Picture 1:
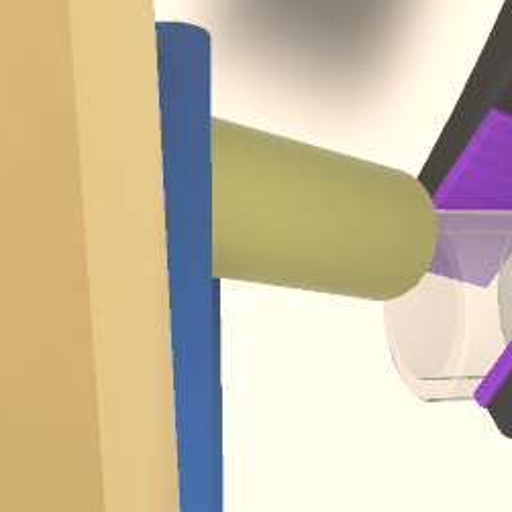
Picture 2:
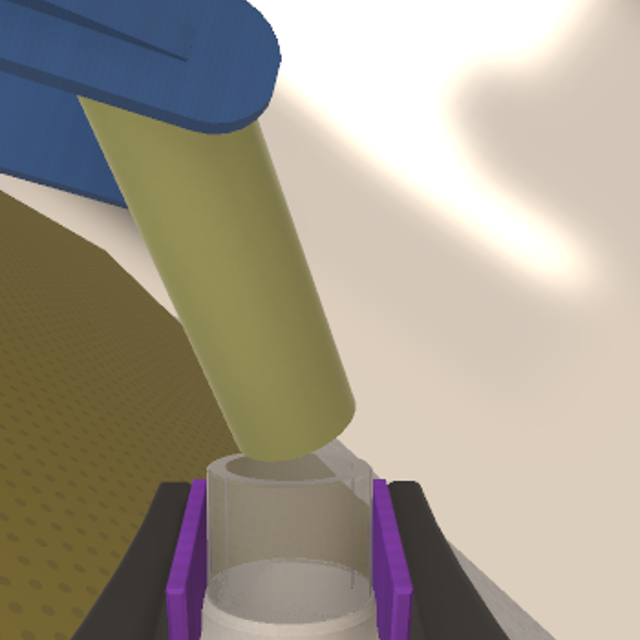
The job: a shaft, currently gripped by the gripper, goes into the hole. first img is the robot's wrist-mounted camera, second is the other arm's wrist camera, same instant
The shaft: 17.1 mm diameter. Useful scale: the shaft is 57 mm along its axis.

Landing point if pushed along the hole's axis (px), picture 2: (295, 483)
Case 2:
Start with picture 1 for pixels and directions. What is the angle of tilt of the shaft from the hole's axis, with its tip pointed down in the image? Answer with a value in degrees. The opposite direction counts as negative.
+5.9
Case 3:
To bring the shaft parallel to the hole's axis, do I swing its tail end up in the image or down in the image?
Down
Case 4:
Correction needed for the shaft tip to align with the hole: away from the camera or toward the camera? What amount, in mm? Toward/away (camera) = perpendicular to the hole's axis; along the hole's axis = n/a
Away, 6.5 mm
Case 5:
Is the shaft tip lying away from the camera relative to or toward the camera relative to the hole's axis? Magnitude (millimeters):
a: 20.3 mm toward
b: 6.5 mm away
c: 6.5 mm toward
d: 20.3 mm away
c
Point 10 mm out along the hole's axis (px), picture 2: (289, 400)
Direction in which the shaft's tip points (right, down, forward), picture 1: [0.65, 0.26, 0.72]
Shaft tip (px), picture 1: (381, 233)
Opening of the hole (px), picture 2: (289, 465)
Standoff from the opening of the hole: 8.7 mm
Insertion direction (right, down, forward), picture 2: [0.00, 1.00, 0.08]
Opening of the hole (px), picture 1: (421, 304)
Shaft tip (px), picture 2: (295, 420)
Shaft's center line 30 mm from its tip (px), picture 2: (213, 215)
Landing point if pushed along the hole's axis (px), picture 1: (441, 233)
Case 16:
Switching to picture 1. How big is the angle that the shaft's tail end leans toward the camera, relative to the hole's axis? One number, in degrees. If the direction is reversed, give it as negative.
+30.1
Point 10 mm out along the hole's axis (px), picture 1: (352, 305)
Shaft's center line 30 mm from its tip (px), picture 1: (225, 199)
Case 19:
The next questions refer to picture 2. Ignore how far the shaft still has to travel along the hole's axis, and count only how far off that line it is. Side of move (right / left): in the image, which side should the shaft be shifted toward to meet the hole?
Left
